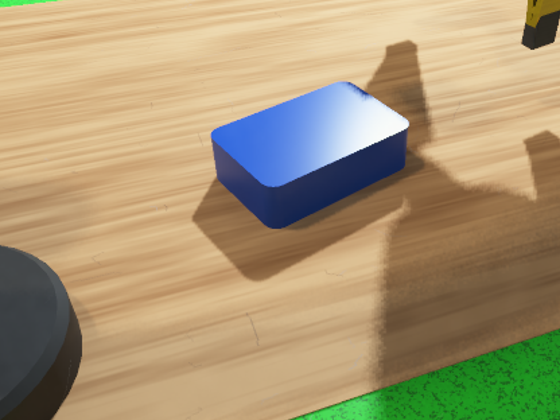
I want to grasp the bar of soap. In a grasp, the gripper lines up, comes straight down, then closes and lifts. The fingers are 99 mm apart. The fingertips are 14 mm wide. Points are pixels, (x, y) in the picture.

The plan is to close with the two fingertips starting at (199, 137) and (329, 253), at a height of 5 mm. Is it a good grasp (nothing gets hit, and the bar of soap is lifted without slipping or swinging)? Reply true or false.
true
